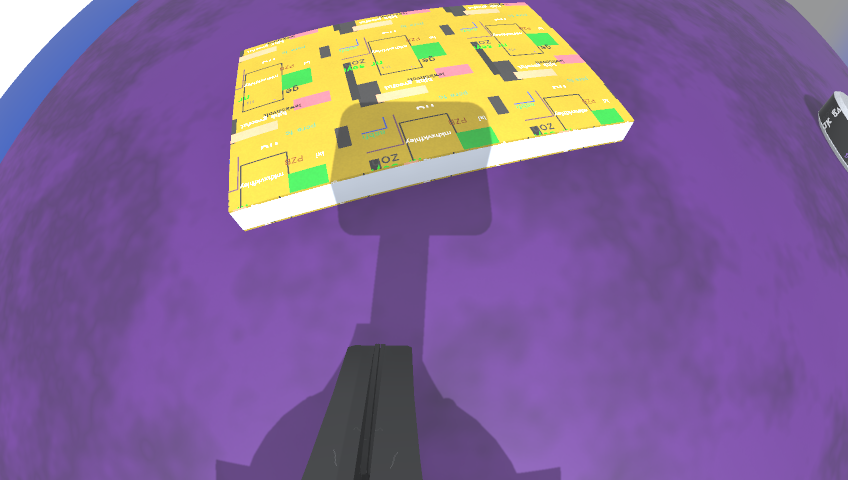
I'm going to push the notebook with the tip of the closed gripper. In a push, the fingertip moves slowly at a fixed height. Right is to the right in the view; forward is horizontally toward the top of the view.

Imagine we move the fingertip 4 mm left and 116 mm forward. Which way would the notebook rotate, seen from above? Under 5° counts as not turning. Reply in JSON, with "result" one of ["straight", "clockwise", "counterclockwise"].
{"result": "clockwise"}
